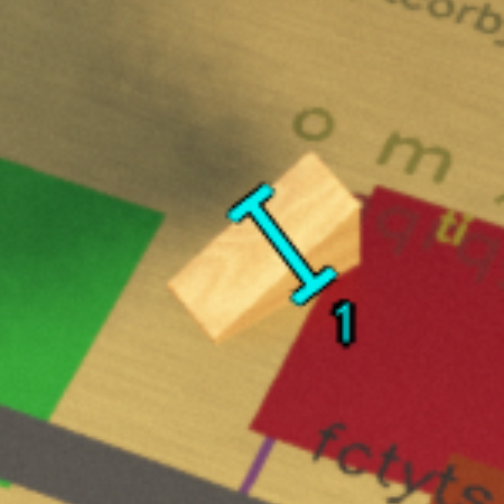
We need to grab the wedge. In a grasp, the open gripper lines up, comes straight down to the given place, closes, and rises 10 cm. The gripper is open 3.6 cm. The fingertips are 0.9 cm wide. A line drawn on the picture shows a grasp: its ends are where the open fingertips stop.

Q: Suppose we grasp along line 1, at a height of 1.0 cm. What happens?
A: It's held firmly, and lifts cleanly.
